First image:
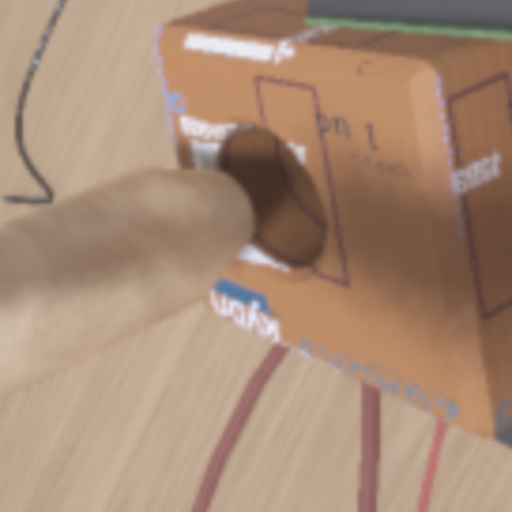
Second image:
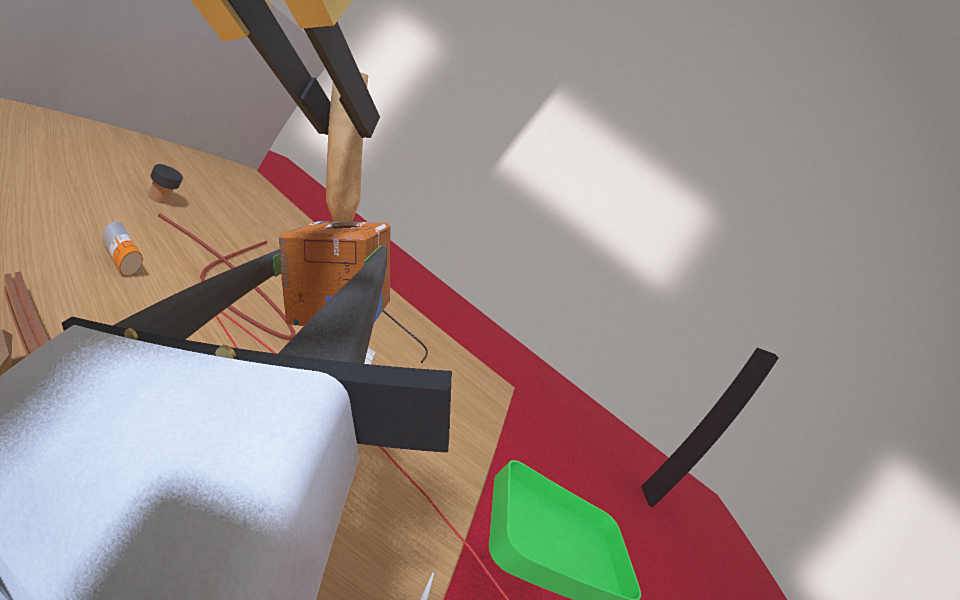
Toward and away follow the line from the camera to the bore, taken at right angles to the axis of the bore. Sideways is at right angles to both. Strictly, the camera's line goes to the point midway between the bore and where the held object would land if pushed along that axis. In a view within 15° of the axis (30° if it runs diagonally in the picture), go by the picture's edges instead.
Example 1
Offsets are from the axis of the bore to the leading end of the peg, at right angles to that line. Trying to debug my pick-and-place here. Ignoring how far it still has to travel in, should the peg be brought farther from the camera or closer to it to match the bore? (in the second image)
Closer
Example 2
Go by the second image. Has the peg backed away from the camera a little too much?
Yes
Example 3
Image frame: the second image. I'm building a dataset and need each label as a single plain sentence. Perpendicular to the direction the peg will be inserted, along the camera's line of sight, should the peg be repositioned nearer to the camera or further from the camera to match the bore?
It should be repositioned nearer to the camera.
